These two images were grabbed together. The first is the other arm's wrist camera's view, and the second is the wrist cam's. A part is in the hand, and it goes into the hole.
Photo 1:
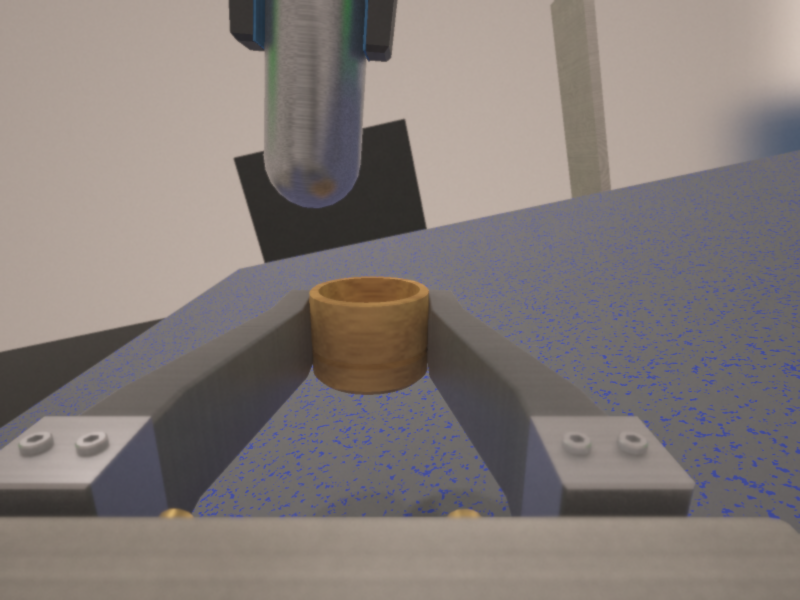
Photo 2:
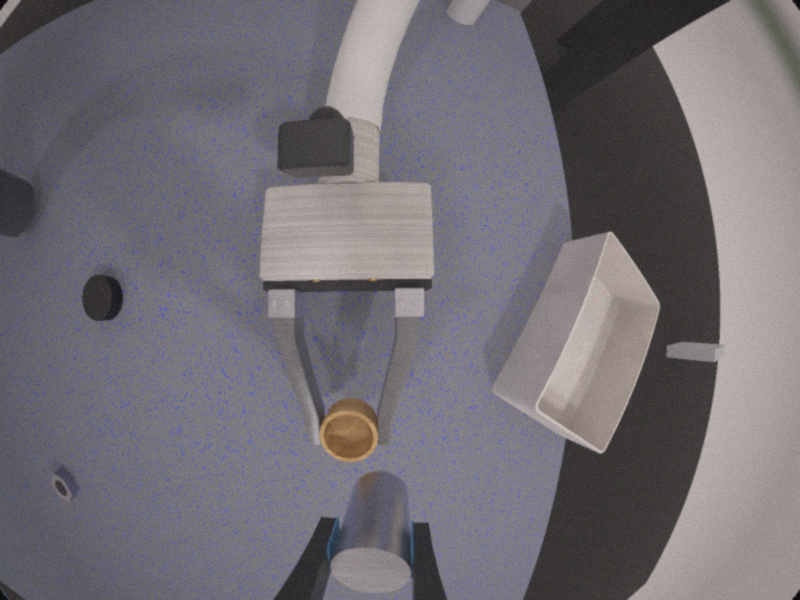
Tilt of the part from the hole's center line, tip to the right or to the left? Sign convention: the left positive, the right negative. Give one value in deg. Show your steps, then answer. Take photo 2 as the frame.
Tip at (382, 482)
50 mm back along its center line: (374, 541)
If it were straight, that would be at (384, 541)
The difference has a component of 9.6 px to the left
At about 2.32 px/mm, that's 9.6 / 2.32 = 4.1 mm
Its rear end leans asin(4.1 / 50) = 5° that way, so its tip points to the right
=> -5

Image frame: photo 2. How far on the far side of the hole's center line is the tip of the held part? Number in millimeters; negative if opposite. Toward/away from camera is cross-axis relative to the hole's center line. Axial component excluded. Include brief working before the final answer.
Photo 2: tip at (382, 482), hole at (348, 437)
Photo 1: tip at (311, 206), hole at (369, 289)
Let g be the gap along the axis, d the offset away from photo 2's camera, and s the offset to the right in photo 2
s ≈ 22.3 mm
In photo 2 it looks 22.5 mm out along the axis: 0.44 g + 0.89 d - 0.12 s = 22.5
In photo 1 it looks 27.8 mm out along the axis: 0.97 g + 0.24 d + 0.04 s = 27.8
Solving: g = 23.6 mm, d = 16.6 mm
=> 16.6

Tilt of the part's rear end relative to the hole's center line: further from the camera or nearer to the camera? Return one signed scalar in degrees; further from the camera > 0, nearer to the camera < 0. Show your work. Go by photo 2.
If it were straight, the part would be seen about 34° from end-on
It's seen about 34° from end-on
Its rear end leans 34 - 34 = 0°
=> 0

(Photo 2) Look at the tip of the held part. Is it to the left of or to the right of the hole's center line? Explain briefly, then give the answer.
Tip at (382, 482), hole at (348, 437)
Gap along the axis ≈ 23.6 mm
Pushed straight in, it lands at (381, 463)
Its miss has a component of 35.5 px to the right
Scale that way ≈ 1.59 px/mm
Offset = 35.5 / 1.59 = 22.3 mm
=> Right
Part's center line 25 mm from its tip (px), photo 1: (314, 127)
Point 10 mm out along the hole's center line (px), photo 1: (368, 257)
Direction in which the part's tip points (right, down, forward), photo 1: [-0.08, 0.96, 0.26]
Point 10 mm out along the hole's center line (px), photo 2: (346, 444)
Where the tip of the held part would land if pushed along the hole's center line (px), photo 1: (314, 275)
